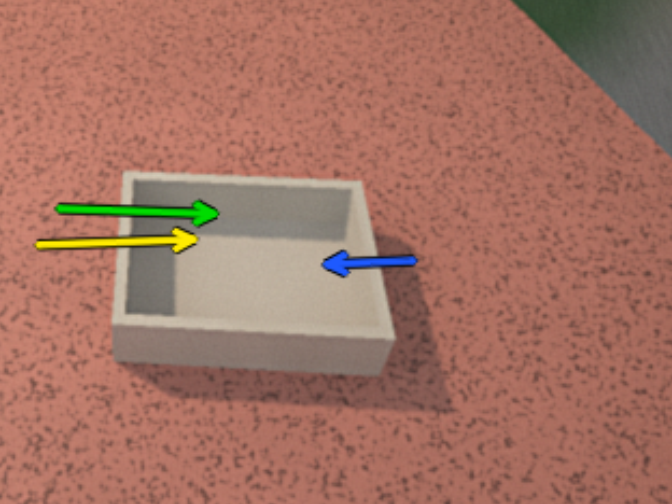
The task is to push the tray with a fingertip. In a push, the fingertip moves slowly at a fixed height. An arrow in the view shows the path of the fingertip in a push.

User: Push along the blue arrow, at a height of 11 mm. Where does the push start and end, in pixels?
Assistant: From (412, 260) to (327, 264)

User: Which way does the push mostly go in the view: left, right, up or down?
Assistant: left

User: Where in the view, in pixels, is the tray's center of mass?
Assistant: (241, 272)

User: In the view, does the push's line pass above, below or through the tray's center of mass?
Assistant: Through it

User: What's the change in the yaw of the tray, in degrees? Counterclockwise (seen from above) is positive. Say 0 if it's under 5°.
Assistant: 0
